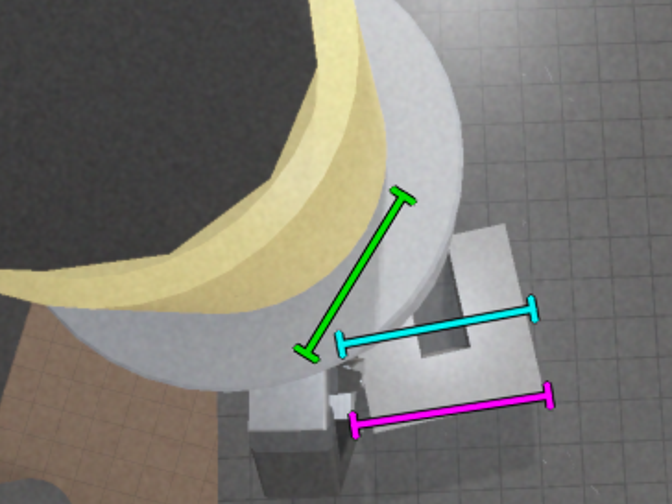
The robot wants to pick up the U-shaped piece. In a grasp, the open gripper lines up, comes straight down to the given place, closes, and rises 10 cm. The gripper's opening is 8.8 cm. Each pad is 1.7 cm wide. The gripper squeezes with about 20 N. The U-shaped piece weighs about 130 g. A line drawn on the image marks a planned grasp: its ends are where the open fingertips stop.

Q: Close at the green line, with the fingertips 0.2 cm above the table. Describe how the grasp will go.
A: It slips out as the fingers close.
